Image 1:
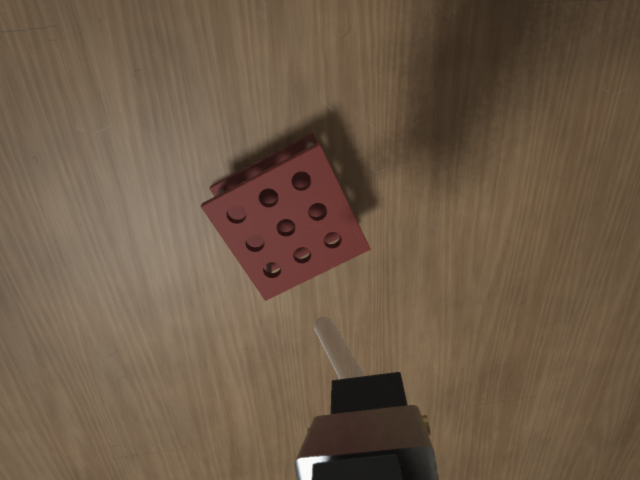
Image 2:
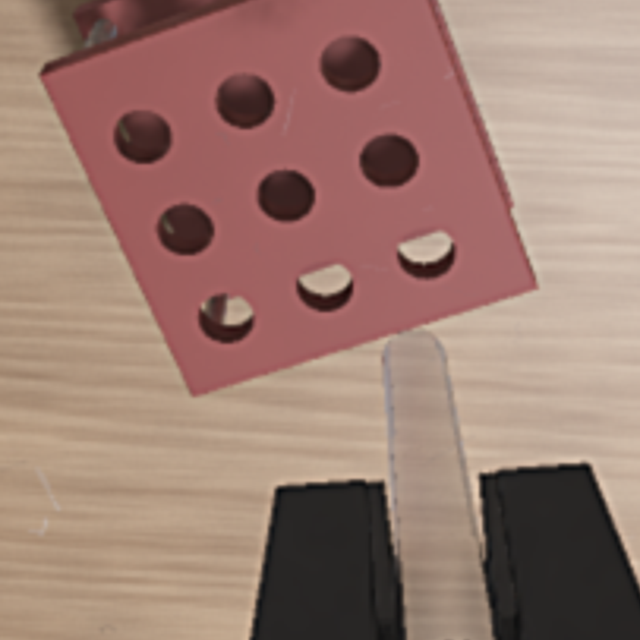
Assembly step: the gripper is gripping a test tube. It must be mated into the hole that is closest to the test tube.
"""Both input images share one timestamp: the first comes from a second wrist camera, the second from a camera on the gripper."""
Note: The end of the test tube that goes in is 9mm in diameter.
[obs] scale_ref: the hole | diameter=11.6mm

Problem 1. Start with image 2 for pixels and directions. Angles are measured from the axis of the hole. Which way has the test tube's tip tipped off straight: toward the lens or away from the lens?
Away from the lens, by 11°.
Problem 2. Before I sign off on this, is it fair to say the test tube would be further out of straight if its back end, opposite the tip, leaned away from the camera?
No
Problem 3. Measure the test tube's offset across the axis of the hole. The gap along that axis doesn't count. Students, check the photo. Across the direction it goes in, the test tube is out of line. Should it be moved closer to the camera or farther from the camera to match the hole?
Farther
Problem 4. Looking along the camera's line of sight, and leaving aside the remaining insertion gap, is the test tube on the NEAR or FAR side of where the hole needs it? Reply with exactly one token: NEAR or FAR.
NEAR
